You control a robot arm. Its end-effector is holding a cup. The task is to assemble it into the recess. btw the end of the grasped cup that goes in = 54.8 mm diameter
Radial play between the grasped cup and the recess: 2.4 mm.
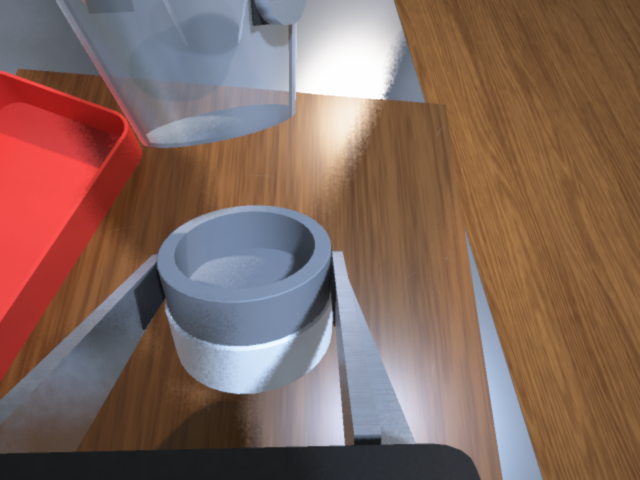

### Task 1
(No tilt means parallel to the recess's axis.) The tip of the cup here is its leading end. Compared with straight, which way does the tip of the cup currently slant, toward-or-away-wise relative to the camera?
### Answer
Toward the camera

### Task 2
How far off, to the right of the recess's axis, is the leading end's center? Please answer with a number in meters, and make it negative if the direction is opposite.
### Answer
-0.0041

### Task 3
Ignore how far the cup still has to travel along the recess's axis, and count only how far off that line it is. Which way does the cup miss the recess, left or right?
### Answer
left

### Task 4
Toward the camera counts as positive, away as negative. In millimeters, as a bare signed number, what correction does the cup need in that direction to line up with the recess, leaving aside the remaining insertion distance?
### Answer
1.2

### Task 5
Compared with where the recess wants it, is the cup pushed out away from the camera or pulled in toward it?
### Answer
Pushed out

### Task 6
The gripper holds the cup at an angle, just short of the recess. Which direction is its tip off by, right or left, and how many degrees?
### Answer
Right, 8 degrees

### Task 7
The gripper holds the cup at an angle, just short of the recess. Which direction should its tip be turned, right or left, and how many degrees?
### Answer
Left, 8 degrees
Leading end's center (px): (220,124)
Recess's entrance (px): (246,244)
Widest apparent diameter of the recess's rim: 141 px
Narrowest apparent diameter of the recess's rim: 76 px
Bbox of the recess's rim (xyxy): [174, 211, 315, 289]
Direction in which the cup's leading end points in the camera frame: [0.15, 0.86, 0.48]
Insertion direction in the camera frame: [-0.01, 0.83, 0.55]
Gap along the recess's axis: 0.0518 m
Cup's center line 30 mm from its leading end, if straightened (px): (207,29)
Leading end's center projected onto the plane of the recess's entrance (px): (236,244)
